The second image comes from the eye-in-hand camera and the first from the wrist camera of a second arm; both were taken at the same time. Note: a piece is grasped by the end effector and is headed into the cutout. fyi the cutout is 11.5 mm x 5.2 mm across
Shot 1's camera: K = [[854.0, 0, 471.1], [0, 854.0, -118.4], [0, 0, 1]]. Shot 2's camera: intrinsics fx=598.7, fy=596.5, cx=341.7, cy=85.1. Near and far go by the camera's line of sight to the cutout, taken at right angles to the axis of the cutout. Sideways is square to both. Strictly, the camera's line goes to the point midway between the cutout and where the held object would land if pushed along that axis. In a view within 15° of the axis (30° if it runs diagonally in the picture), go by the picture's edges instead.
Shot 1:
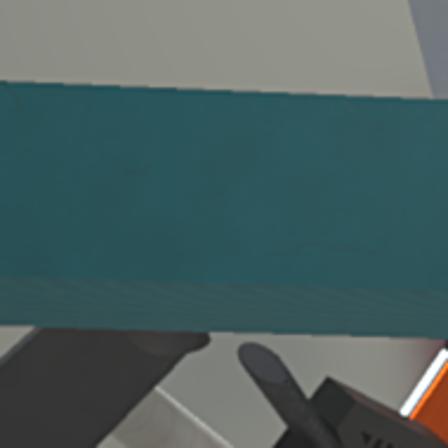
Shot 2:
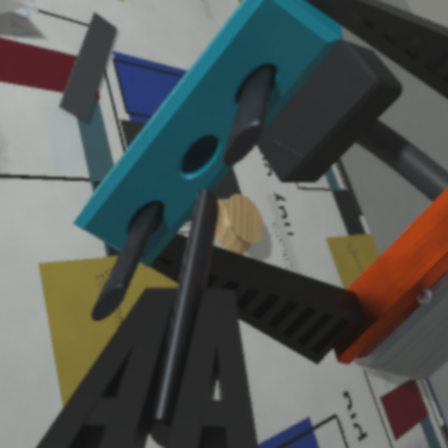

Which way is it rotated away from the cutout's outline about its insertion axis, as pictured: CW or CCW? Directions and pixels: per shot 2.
CCW
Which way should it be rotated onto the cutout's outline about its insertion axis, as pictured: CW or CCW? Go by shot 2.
CW
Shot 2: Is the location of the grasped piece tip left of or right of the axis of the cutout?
Right
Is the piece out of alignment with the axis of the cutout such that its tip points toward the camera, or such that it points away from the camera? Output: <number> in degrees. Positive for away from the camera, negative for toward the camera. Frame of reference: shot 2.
-21
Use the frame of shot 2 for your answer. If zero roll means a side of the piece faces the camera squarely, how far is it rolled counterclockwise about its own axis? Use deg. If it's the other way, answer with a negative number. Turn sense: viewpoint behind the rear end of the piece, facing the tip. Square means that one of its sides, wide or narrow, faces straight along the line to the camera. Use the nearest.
10
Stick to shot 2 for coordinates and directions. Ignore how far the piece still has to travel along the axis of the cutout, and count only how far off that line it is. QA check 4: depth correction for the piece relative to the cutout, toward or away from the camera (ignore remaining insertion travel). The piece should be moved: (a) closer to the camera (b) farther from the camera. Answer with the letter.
b
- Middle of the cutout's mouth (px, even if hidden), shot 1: (315, 267)
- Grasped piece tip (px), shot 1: (261, 362)
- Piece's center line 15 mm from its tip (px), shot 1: (300, 417)
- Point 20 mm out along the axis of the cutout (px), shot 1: (325, 327)
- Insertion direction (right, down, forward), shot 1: [0.07, -0.71, -0.71]
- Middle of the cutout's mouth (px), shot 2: (199, 156)
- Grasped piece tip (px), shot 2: (207, 206)
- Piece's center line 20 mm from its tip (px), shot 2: (185, 321)
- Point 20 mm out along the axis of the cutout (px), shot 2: (179, 207)
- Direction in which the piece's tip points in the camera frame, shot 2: [-0.01, -0.67, 0.74]
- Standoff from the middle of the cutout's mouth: 28.7 mm
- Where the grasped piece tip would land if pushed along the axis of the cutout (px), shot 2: (229, 132)
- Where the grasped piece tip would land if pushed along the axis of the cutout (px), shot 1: (233, 281)
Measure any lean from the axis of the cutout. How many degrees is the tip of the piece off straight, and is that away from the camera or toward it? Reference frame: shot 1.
18°, away from the camera
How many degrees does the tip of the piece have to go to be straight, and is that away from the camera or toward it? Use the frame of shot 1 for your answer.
18°, toward the camera
